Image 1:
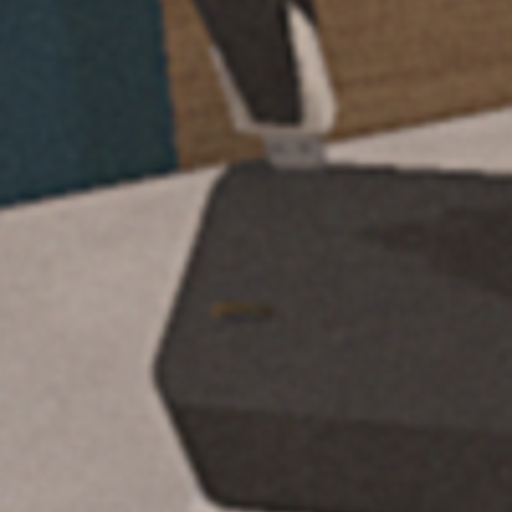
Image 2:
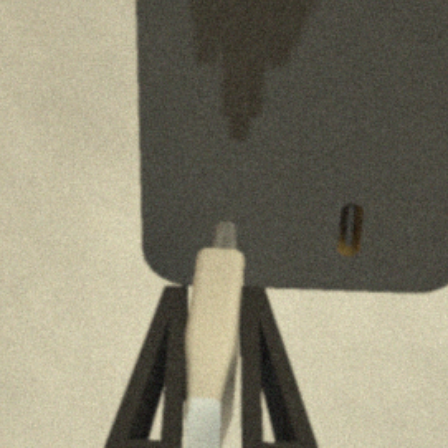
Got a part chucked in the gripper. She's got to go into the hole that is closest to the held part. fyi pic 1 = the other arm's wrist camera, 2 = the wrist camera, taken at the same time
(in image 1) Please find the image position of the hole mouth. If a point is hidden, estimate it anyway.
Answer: (242, 311)

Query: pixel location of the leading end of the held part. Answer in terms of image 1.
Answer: (299, 160)

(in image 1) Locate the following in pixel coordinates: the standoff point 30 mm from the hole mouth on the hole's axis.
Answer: (190, 160)

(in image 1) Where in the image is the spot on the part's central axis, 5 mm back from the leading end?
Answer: (290, 132)

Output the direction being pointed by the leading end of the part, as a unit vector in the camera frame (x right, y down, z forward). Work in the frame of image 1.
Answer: [0.18, 0.56, 0.81]

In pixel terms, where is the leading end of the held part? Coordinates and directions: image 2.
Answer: (225, 246)

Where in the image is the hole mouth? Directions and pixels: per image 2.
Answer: (350, 230)

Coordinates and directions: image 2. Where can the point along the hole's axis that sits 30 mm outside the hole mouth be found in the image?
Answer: (372, 403)

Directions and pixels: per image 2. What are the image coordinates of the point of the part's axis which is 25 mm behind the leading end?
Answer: (204, 418)

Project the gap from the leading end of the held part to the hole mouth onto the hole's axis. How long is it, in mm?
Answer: 13 mm

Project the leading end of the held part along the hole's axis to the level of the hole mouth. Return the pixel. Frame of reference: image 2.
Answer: (228, 184)

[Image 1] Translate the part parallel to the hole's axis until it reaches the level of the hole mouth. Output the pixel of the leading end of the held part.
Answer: (316, 223)

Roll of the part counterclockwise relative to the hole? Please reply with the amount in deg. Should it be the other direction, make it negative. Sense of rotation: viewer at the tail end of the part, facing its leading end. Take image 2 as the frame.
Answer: 0

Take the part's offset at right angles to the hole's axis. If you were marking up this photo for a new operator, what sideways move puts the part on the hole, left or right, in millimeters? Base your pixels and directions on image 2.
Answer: Right, 16 mm

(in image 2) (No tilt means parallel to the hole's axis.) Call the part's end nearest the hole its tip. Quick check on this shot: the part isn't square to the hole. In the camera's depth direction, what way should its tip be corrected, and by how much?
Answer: Away from the camera, 3°

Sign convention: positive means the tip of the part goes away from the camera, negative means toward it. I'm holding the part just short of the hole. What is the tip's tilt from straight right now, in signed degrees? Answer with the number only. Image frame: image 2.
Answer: -3

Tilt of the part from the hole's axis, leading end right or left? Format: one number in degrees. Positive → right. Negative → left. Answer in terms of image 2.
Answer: 3

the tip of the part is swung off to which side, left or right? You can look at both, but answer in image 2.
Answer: right

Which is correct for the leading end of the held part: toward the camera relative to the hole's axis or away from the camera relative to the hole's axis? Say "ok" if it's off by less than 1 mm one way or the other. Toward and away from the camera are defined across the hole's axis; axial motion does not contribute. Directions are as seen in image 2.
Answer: toward

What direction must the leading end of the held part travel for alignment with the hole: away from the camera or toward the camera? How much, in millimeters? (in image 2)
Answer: away, 8 mm

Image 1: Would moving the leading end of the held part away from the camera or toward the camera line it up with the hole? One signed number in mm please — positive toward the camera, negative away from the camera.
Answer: 12
